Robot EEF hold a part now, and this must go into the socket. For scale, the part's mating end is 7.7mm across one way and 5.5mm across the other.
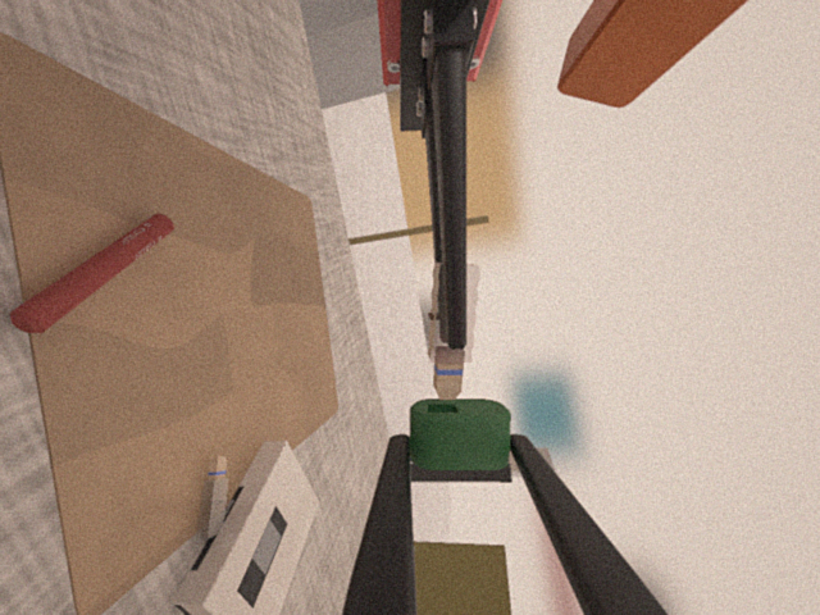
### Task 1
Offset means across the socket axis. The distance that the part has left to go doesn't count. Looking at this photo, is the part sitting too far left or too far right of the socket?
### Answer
It's sitting too far right.
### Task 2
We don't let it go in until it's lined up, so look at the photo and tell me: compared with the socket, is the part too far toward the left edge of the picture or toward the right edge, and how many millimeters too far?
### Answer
Toward the right edge, 1.2 mm
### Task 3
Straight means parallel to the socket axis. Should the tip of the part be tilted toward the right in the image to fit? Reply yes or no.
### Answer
yes
